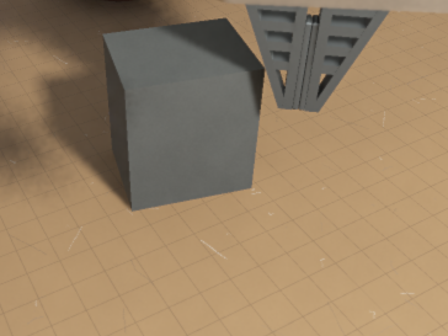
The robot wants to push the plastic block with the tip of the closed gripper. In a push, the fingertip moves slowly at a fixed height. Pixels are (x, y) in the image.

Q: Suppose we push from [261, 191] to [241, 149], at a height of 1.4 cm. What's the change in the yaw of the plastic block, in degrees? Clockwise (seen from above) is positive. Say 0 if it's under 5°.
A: -17
